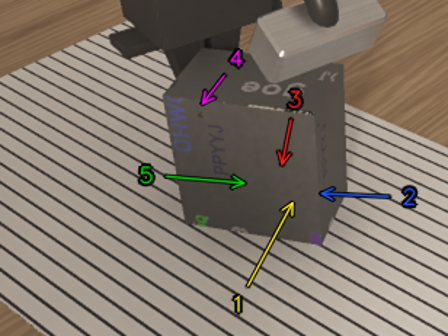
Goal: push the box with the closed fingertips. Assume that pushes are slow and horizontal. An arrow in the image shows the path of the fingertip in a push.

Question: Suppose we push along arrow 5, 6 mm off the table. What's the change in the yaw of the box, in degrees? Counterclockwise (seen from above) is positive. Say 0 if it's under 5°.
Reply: -28

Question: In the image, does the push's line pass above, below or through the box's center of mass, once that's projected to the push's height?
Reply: Above it

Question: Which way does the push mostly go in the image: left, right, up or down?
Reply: right
